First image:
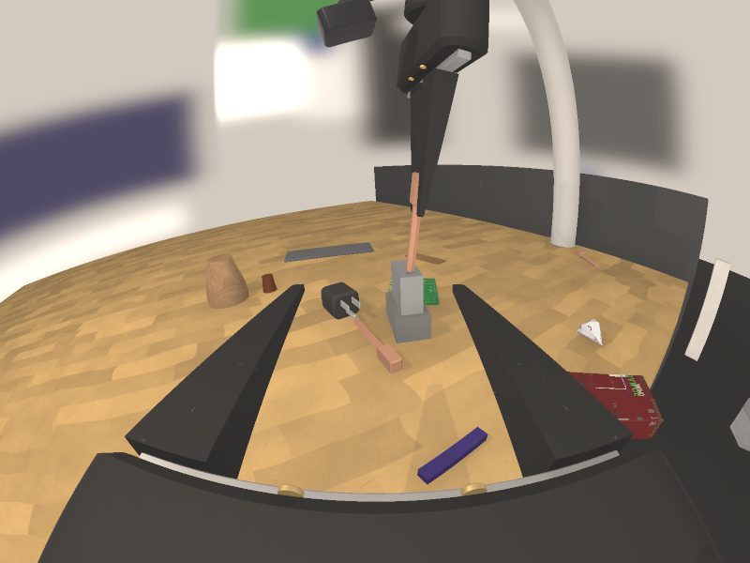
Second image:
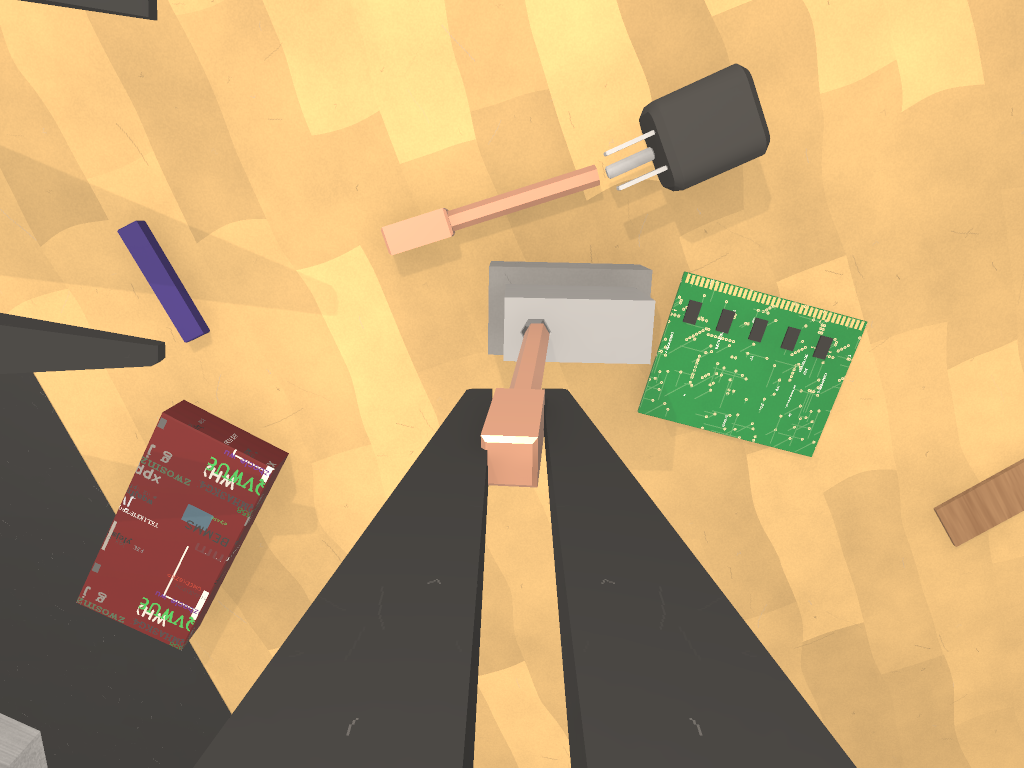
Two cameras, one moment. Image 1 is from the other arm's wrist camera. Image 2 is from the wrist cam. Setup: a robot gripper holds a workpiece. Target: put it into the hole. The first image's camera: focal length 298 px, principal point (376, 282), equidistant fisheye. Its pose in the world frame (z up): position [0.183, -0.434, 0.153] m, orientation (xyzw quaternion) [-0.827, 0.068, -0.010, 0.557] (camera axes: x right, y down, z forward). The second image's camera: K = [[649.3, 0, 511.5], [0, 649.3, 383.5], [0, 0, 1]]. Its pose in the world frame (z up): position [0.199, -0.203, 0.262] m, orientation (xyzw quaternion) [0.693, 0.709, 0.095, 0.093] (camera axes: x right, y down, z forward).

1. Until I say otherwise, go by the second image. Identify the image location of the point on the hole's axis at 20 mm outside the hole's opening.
(538, 345)

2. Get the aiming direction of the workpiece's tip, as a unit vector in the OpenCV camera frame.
[0.10, -0.37, 0.92]

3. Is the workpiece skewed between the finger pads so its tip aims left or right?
Right

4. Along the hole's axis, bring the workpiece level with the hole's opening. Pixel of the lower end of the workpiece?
(536, 332)

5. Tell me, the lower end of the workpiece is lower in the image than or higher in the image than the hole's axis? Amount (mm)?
0.0 mm

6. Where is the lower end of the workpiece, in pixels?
(537, 333)

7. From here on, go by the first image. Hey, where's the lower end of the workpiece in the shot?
(409, 269)

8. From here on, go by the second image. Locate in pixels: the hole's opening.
(535, 332)

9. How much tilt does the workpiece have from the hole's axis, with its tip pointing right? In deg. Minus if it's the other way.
6

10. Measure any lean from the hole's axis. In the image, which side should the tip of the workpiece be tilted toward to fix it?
Left

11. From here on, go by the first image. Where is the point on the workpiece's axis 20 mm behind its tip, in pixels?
(412, 248)

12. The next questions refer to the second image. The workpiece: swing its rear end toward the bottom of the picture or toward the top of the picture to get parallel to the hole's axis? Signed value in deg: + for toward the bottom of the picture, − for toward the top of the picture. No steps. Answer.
-6

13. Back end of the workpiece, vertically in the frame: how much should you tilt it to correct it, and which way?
6°, up

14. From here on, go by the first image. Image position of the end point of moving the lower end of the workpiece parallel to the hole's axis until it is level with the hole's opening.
(409, 272)

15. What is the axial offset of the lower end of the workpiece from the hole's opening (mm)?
2.4

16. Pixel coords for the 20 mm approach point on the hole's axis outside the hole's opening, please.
(409, 250)

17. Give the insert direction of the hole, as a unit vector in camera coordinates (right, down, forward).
[0.06, 0.92, 0.38]

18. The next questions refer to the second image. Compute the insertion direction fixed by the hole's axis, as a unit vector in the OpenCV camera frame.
[0.00, -0.26, 0.96]

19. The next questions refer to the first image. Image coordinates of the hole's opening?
(410, 272)

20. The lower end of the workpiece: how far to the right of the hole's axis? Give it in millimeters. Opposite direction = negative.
-0.1
